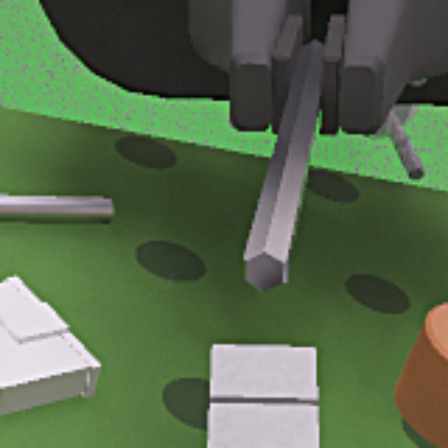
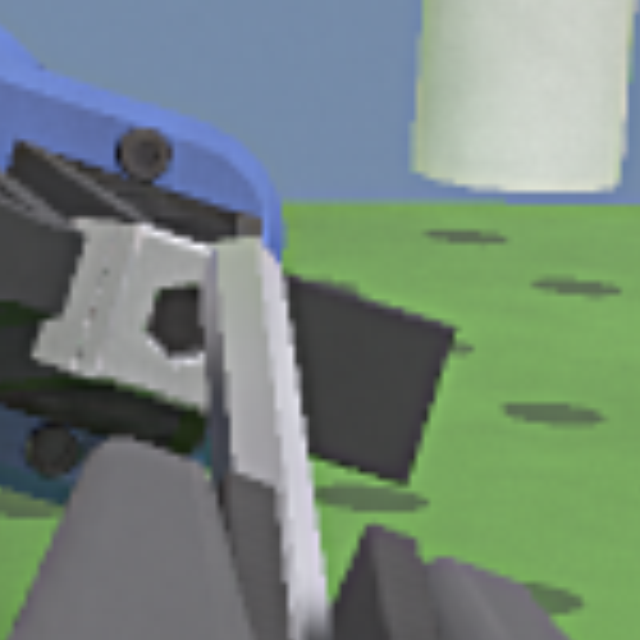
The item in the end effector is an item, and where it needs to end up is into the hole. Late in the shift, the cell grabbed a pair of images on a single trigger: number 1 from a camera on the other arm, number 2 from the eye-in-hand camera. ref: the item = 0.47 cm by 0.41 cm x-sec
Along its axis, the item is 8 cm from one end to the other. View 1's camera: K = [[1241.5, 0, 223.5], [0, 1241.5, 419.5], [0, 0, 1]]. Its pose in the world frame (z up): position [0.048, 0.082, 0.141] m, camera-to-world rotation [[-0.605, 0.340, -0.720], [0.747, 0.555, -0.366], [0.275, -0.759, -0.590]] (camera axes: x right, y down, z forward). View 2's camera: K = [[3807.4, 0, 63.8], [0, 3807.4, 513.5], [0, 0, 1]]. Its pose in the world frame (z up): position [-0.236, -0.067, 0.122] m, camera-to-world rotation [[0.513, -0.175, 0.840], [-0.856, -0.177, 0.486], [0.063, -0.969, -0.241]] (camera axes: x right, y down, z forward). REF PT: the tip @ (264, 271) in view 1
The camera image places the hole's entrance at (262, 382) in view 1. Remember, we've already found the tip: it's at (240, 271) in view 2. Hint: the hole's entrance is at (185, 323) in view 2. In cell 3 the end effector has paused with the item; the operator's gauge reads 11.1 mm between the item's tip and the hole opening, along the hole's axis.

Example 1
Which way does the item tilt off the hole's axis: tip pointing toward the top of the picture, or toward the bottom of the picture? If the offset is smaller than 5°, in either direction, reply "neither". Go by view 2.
Up
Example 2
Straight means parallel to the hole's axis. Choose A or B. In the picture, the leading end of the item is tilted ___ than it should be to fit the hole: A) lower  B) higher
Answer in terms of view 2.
B
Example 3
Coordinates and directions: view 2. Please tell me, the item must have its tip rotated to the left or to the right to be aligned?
To the left.
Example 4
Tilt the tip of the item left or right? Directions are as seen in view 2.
Left
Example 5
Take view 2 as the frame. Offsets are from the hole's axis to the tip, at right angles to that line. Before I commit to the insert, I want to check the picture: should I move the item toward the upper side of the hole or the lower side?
Move it toward the lower side in the picture.
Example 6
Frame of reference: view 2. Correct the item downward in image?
Yes
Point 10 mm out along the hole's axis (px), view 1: (262, 308)
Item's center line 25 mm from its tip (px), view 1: (285, 181)
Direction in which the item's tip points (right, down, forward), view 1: [-0.12, 0.51, -0.85]
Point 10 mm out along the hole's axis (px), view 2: (219, 331)
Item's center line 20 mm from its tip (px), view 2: (250, 370)
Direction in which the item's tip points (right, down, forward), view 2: [0.02, -0.32, 0.95]
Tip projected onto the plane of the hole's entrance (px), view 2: (202, 265)
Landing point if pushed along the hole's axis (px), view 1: (264, 353)
